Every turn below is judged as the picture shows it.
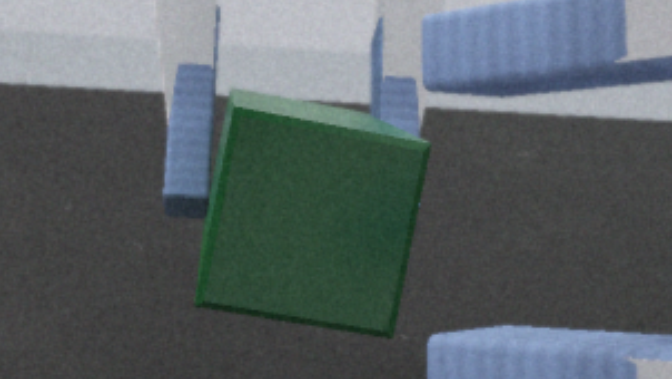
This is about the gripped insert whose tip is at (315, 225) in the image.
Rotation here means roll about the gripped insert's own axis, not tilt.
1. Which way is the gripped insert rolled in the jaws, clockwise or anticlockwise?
Clockwise
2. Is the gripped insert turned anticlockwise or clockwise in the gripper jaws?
Clockwise
